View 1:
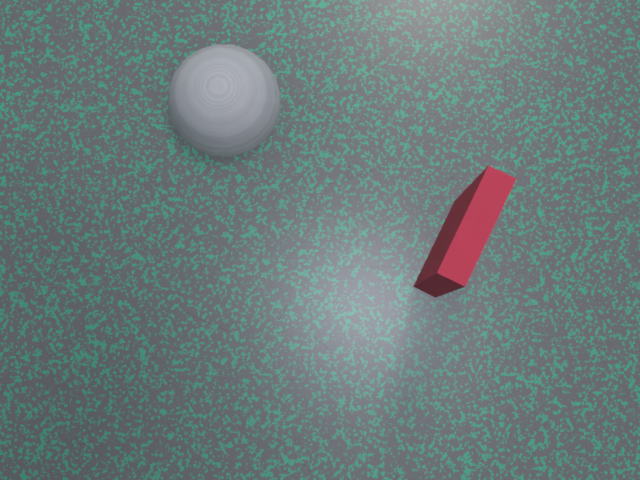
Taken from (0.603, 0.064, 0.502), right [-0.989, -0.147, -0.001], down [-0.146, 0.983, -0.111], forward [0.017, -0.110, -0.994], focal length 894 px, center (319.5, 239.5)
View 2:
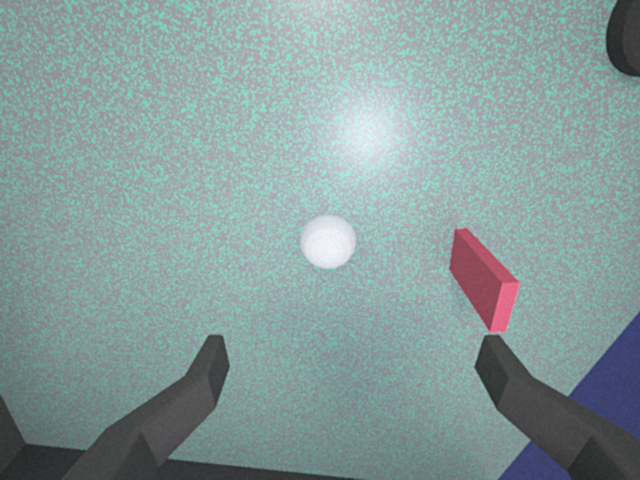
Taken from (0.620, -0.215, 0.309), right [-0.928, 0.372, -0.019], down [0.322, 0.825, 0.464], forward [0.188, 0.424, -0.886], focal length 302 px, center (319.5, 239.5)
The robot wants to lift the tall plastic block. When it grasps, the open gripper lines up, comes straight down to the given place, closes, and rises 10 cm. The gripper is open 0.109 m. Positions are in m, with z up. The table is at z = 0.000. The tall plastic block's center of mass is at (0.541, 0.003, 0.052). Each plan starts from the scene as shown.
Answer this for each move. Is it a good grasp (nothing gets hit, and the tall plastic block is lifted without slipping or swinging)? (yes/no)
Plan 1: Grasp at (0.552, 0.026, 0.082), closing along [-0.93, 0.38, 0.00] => yes
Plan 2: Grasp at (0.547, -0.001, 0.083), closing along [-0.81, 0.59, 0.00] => yes
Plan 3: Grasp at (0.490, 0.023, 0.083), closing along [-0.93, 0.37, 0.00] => no
